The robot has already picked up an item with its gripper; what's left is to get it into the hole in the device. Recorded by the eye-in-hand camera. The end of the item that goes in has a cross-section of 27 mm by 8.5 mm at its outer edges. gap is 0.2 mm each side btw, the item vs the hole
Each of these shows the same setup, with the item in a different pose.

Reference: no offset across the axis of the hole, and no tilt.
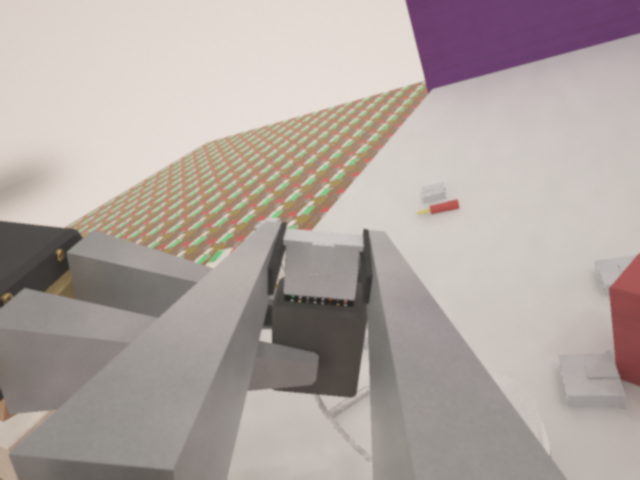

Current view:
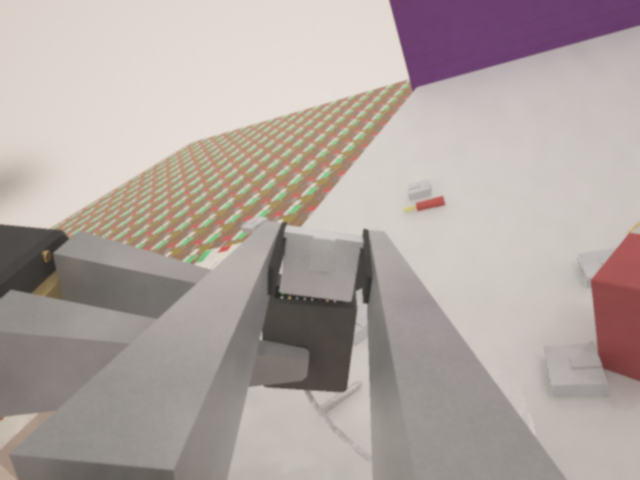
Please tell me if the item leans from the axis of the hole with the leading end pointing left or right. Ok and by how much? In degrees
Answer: Left, 4 deg

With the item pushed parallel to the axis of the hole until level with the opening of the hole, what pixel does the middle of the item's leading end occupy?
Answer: (314, 302)

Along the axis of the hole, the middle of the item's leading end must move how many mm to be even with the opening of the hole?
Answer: 4 mm

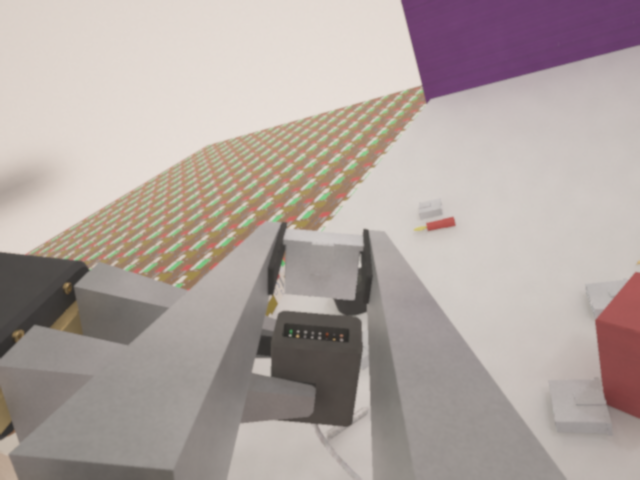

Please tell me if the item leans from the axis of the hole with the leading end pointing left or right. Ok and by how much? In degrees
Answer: 0 deg

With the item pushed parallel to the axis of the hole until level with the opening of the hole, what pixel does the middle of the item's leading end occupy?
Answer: (316, 332)

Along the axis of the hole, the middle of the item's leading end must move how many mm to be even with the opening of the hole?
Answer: 20 mm

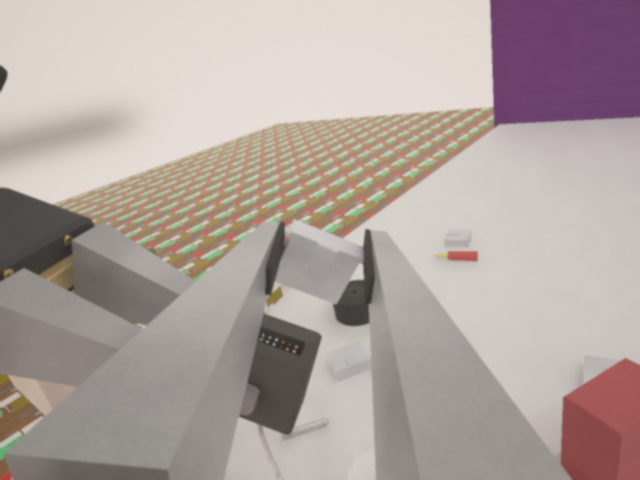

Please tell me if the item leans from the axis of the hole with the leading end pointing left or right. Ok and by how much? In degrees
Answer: Left, 10 deg

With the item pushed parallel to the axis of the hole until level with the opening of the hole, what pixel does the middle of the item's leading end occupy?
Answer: (292, 340)

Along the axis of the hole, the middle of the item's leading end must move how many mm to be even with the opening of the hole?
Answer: 28 mm

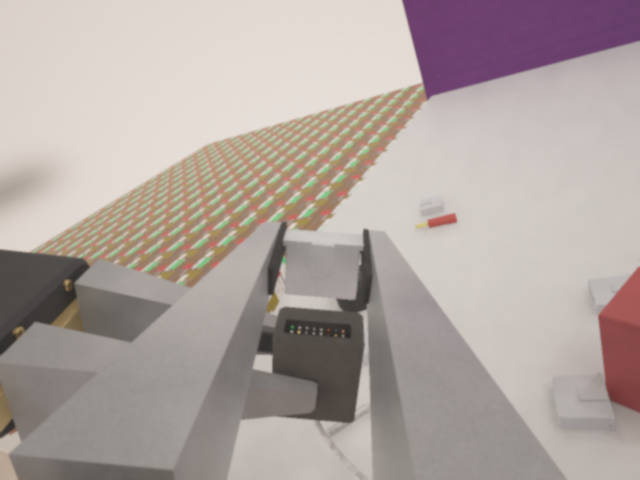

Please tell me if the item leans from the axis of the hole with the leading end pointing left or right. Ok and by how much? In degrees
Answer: Right, 1 deg

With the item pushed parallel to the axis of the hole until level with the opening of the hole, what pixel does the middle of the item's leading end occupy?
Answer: (317, 328)

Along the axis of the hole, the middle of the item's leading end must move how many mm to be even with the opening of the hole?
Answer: 18 mm

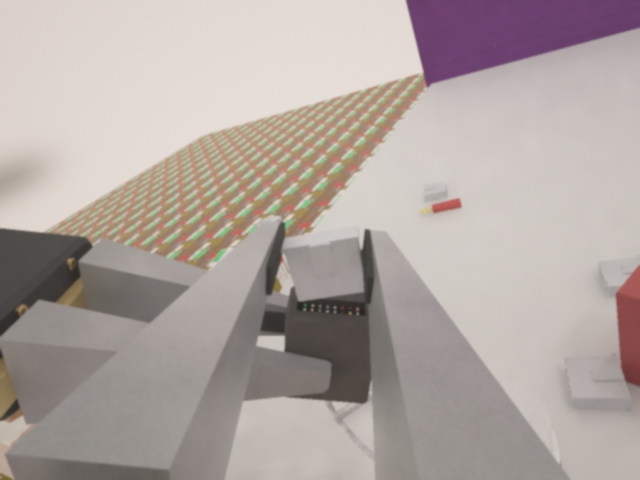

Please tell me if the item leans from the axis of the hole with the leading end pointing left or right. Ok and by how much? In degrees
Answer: Right, 16 deg

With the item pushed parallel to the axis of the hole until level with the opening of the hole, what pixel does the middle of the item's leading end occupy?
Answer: (331, 306)

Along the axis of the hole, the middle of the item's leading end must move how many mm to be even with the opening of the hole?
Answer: 7 mm

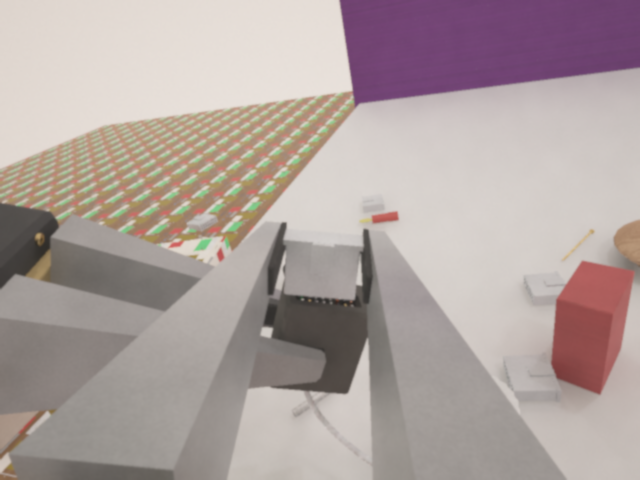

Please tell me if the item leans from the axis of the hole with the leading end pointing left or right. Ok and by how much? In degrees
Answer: Right, 9 deg

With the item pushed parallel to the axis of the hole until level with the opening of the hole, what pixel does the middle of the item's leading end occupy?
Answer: (316, 303)

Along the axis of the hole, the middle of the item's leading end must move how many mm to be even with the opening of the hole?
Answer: 6 mm

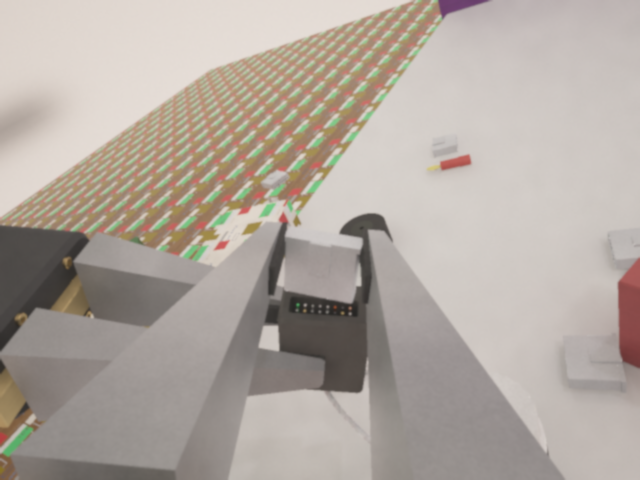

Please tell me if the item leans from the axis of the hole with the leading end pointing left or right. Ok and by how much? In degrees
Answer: Left, 2 deg

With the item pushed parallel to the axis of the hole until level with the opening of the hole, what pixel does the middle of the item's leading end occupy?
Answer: (319, 303)

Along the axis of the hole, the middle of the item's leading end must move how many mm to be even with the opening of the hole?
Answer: 7 mm
